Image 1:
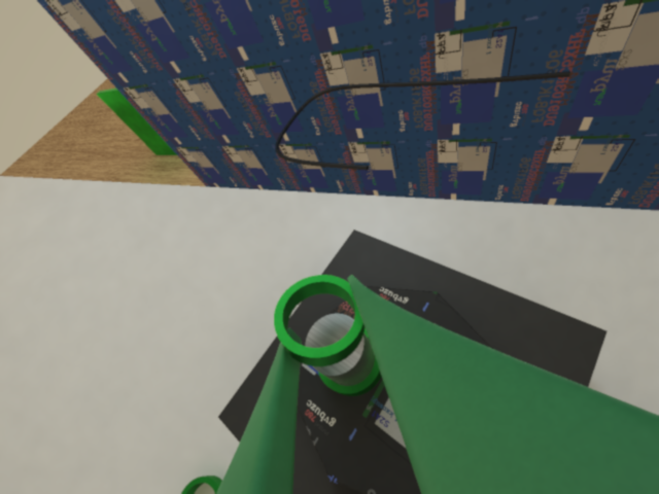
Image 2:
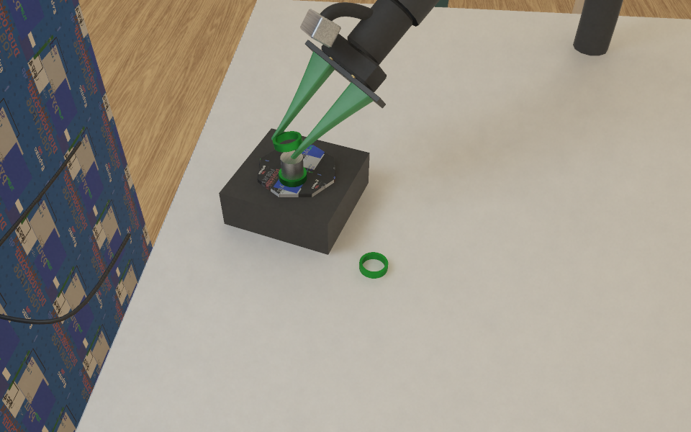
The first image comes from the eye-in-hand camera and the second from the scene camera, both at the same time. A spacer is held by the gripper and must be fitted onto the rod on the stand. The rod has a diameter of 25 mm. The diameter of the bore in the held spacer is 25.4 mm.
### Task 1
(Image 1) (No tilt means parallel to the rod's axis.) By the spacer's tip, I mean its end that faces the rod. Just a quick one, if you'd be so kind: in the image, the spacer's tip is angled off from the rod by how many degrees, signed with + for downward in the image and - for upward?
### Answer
+7.0°
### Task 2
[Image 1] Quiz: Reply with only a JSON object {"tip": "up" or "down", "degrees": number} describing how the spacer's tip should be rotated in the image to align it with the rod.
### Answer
{"tip": "up", "degrees": 7.0}
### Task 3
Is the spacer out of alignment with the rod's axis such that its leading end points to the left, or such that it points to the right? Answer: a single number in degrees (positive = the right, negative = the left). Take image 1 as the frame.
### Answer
-11.1
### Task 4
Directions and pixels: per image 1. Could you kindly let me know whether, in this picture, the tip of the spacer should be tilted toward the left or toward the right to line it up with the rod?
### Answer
The tip should be tilted toward the right.
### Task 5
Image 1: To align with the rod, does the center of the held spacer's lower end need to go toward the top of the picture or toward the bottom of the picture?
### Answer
down
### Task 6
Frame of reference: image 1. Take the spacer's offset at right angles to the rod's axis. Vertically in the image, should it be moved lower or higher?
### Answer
Lower
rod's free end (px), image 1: (333, 342)
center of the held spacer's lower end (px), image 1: (321, 323)
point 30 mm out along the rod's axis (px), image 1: (306, 317)
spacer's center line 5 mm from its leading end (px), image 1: (319, 316)
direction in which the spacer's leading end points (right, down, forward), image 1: [0.11, 0.65, 0.75]
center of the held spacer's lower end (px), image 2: (288, 145)
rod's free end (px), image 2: (291, 157)
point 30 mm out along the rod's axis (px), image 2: (290, 135)
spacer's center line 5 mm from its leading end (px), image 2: (287, 140)
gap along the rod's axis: 16.8 mm
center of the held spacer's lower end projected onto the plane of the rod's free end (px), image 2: (289, 157)
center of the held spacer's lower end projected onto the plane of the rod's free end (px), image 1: (335, 336)
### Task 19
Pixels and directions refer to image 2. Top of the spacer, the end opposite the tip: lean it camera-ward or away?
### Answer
Camera-ward
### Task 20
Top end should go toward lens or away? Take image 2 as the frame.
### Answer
toward
